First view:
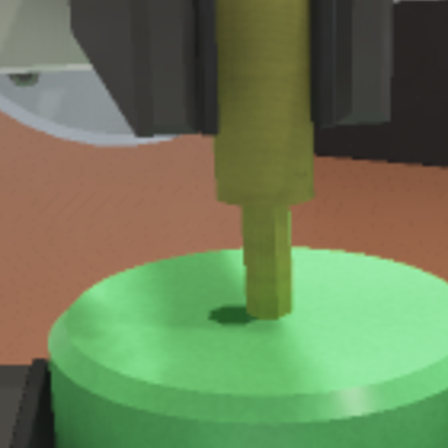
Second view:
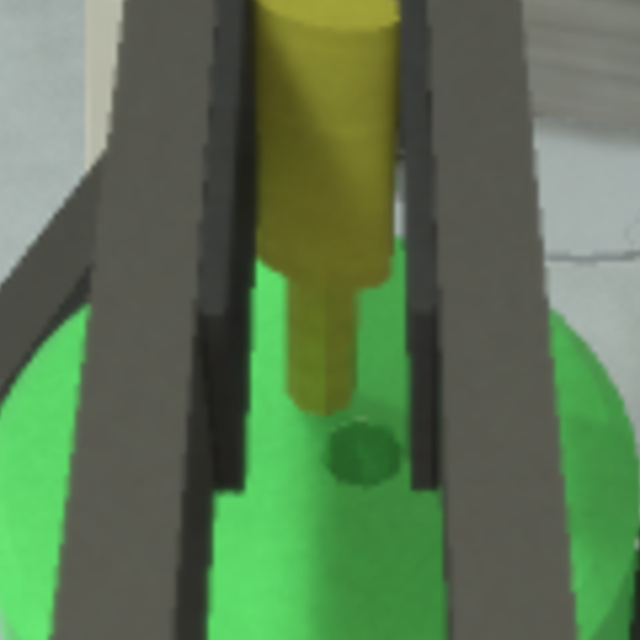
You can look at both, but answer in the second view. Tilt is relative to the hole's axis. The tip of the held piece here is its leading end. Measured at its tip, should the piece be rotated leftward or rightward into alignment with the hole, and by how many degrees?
Rightward, 3°

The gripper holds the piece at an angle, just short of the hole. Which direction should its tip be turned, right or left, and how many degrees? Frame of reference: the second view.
Right, 3 degrees

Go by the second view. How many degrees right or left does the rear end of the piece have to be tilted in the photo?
3° left.

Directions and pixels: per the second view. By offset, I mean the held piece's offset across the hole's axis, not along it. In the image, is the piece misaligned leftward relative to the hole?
Yes

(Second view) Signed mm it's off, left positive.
2.8 mm

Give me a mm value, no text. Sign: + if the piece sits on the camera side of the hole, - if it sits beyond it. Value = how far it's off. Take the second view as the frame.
-4.2

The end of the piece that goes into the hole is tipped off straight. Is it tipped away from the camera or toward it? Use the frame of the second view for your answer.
toward
